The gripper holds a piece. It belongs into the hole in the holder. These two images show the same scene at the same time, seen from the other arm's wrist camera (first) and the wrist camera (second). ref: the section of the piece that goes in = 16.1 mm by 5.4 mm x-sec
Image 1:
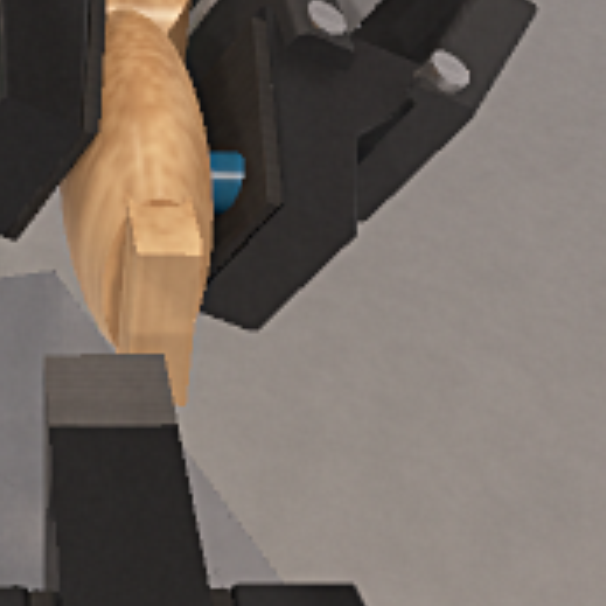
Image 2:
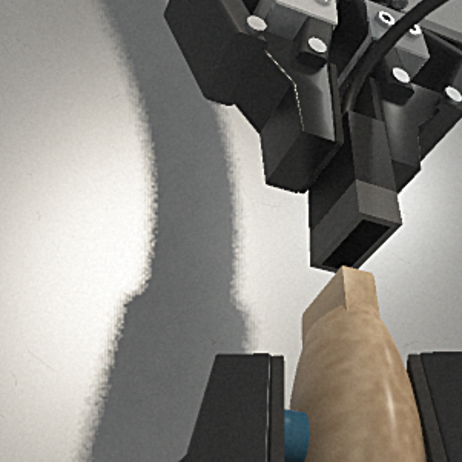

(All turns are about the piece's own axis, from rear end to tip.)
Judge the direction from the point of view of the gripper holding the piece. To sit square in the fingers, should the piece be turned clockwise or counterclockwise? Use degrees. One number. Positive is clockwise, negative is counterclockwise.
-22

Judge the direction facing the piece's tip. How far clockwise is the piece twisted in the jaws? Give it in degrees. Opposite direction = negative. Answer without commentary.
-22

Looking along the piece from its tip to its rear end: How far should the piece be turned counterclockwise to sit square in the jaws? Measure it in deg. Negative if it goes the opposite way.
-22

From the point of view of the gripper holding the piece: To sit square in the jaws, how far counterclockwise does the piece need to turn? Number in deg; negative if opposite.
22

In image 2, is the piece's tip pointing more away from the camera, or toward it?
away
